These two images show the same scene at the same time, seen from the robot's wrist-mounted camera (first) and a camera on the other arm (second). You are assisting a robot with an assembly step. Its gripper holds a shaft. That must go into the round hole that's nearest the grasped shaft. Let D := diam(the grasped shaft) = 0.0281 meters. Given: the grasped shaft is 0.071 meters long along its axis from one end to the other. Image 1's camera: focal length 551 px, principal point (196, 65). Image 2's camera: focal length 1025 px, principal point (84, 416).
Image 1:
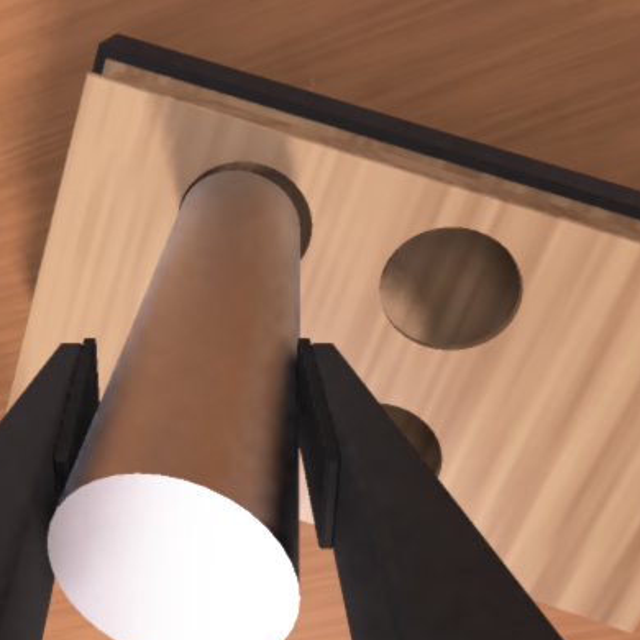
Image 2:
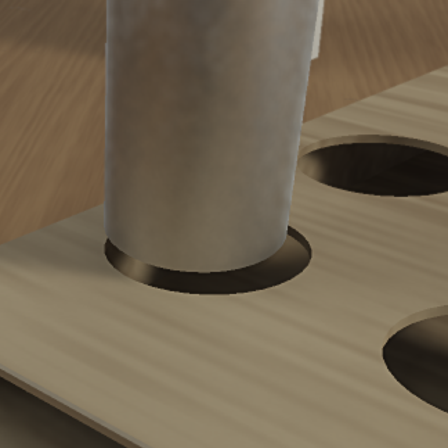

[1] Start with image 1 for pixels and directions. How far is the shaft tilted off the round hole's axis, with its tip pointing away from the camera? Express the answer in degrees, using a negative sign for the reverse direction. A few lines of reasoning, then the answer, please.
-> If it were straight, the shaft would be seen about 28° from end-on
It's seen about 32° from end-on
Its tail end leans 32 - 28 = 4° away from the camera, so its tip points towards the camera
Answer: -4
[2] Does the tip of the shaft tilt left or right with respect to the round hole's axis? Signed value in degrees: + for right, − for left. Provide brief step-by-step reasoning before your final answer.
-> Tip at (238, 226)
50 mm back along its center line: (201, 409)
If it were straight, that would be at (224, 394)
The difference has a component of 22.4 px left
At about 6.93 px/mm, that's 22.4 / 6.93 = 3.2 mm
Its tail end leans asin(3.2 / 50) = 4° that way, so its tip points right
Answer: 4
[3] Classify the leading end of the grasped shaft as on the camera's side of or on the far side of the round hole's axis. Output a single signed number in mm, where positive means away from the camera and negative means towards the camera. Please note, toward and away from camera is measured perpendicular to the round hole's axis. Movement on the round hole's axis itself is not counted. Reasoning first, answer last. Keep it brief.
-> Image 1: tip at (238, 226), round hole at (243, 225)
Image 2: tip at (194, 224), round hole at (207, 247)
Let g be the gap along the axis, d the offset away from image 1's camera, and s the offset to the right in image 1
s ≈ -1.3 mm
In image 1 it looks 0.3 mm out along the axis: 0.46 g + 0.89 d + 0.01 s = 0.3
In image 2 it looks 3.4 mm out along the axis: 0.91 g - 0.18 d + 0.37 s = 3.4
Solving: g = 3.9 mm, d = -1.7 mm
Answer: -1.7
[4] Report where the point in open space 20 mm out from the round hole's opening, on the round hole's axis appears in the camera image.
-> (241, 272)
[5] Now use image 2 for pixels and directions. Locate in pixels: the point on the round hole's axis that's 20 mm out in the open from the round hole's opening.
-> (213, 120)
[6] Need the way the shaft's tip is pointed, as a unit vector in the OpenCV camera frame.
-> [0.00, 0.78, 0.63]
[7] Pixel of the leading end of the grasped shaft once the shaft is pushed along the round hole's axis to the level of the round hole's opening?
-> (193, 248)
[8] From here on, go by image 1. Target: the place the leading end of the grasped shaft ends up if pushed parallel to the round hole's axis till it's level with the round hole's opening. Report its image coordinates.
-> (239, 218)
